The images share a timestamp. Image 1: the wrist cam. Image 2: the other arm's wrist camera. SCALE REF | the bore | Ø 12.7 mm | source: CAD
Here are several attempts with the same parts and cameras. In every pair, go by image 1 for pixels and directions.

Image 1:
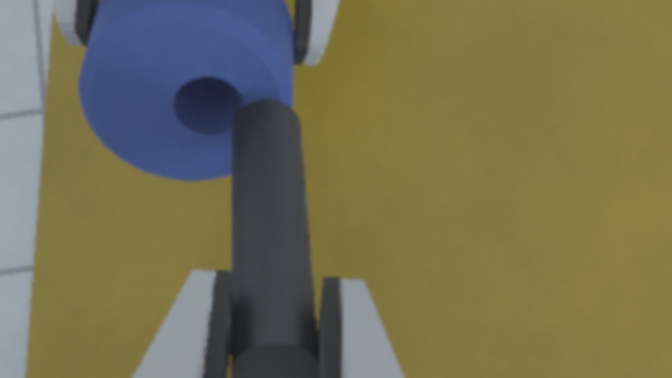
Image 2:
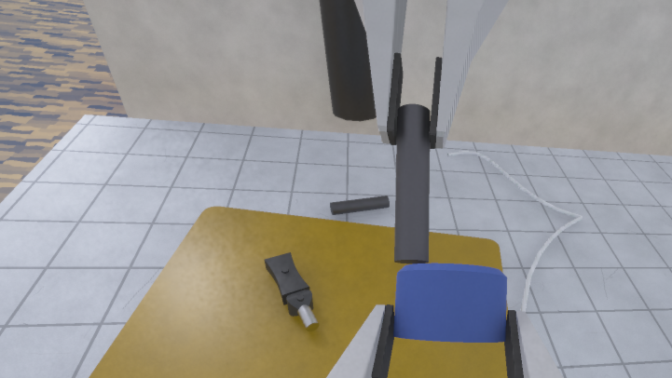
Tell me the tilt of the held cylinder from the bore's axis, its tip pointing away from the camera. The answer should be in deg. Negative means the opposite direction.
0

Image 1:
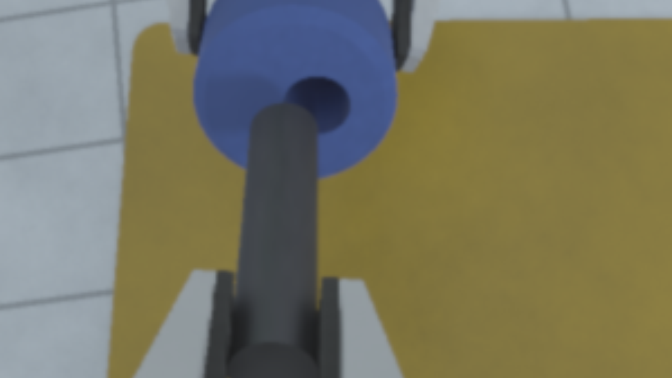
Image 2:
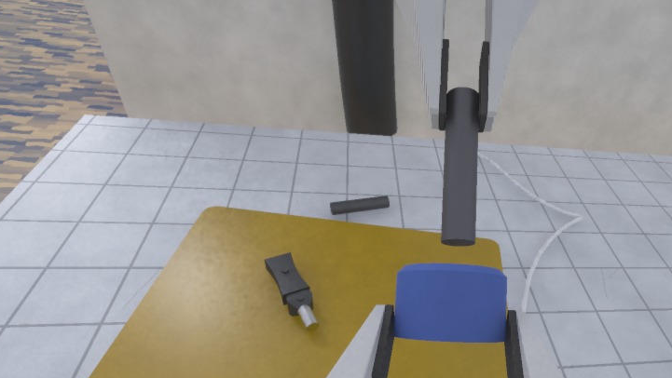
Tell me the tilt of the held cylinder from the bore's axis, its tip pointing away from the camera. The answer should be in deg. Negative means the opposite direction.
-3
